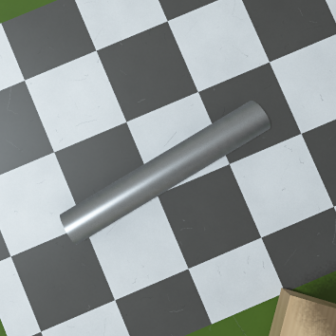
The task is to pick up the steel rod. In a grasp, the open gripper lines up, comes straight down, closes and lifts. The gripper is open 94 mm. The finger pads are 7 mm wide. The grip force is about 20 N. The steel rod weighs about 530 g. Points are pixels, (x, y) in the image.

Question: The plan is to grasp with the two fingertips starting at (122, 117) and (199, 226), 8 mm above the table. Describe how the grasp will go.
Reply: It's held firmly, and lifts cleanly.
